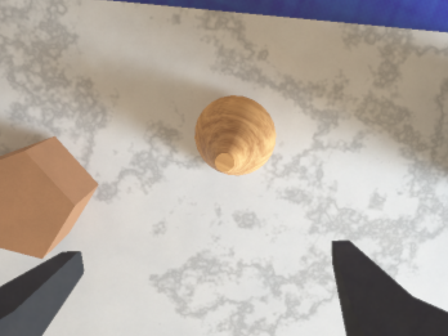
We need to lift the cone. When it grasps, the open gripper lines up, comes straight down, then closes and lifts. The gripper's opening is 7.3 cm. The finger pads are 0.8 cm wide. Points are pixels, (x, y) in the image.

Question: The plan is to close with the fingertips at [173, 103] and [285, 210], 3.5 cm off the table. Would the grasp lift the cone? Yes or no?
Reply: Yes
